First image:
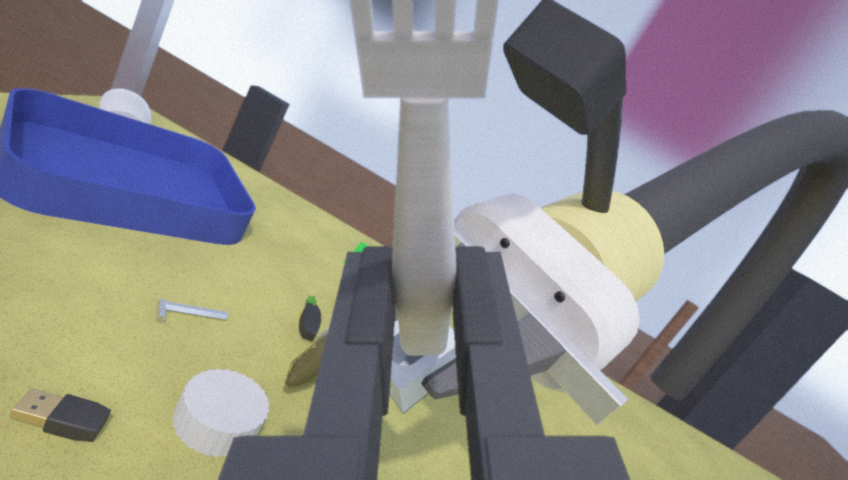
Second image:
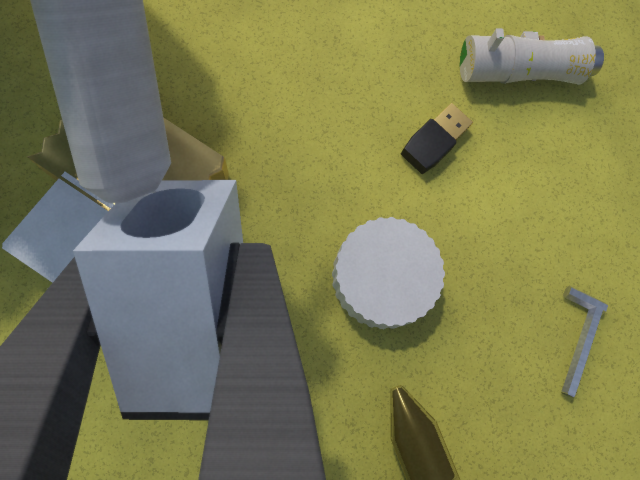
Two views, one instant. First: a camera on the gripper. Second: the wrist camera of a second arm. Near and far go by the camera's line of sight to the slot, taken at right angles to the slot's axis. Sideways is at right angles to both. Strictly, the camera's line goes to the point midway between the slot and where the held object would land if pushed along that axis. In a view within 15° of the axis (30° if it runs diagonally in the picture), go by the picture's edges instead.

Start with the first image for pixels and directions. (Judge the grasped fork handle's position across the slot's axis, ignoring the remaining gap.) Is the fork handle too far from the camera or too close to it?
Too close to the camera, by 3 mm.

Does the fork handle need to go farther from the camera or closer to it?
Farther from the camera, by 3 mm.

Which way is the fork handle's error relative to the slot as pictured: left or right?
Right

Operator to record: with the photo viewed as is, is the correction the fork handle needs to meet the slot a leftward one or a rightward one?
Leftward

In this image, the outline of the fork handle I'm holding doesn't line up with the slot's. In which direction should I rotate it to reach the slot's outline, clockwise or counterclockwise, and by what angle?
Counterclockwise, 38°.
